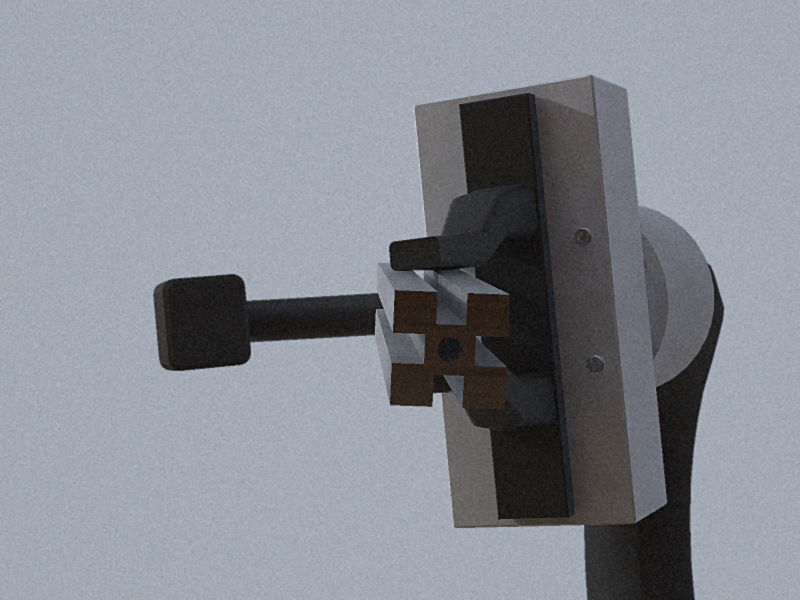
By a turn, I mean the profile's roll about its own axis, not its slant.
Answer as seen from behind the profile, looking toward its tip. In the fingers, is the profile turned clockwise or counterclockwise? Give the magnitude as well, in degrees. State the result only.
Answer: 8° counterclockwise
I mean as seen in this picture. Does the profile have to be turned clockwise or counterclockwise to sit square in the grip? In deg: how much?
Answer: 8° counterclockwise
